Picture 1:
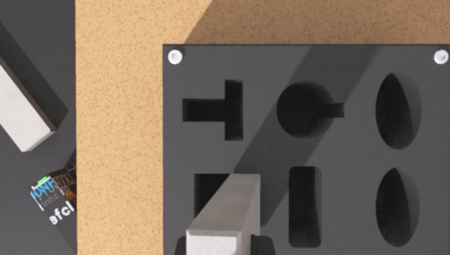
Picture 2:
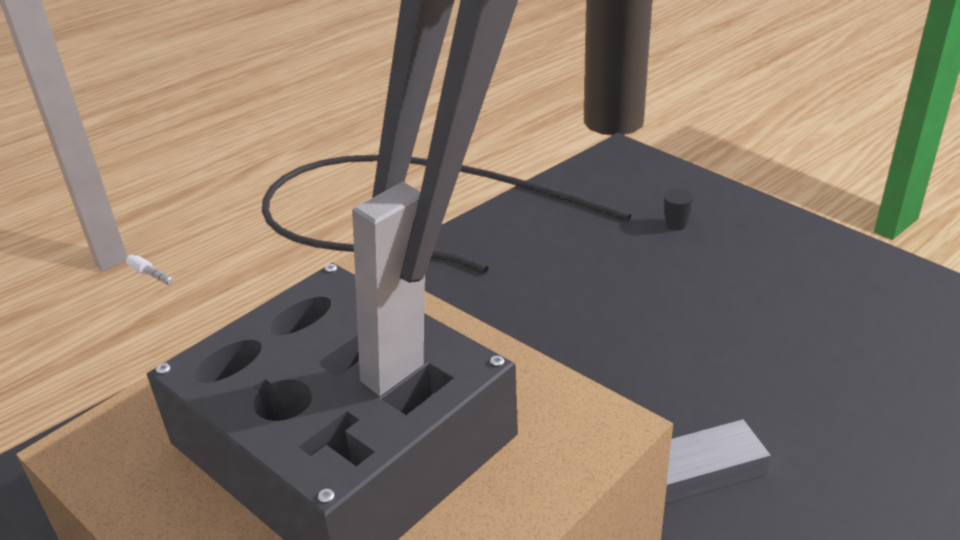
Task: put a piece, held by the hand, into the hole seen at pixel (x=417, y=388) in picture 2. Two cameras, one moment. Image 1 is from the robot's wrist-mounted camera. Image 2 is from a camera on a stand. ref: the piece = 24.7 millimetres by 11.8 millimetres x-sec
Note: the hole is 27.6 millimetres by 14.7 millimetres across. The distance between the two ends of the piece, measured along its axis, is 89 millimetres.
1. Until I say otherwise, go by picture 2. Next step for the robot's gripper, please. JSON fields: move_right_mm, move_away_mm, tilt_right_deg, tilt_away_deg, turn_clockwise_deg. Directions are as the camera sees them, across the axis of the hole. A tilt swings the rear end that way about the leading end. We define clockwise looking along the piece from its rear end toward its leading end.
{"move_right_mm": 9.6, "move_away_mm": -9.4, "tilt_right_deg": -5, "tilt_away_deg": 5, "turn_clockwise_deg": 0}
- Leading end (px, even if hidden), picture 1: x=245, y=203
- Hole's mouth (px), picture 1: x=212, y=207
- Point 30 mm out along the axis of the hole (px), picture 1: x=210, y=224
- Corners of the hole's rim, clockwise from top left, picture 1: x=194, y=173, x=230, y=173, x=230, y=240, x=195, y=240
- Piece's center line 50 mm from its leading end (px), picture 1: x=232, y=238
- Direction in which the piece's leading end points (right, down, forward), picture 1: [0.12, -0.04, 0.99]
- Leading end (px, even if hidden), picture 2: x=392, y=374
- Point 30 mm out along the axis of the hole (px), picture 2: x=410, y=331
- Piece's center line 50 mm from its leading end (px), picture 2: x=390, y=283
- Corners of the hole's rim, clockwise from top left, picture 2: x=380, y=398, x=428, y=362, x=453, y=377, x=405, y=414
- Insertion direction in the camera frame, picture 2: [0.05, 0.81, 0.59]
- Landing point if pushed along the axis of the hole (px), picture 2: x=392, y=375
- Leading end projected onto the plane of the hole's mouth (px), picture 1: x=245, y=203
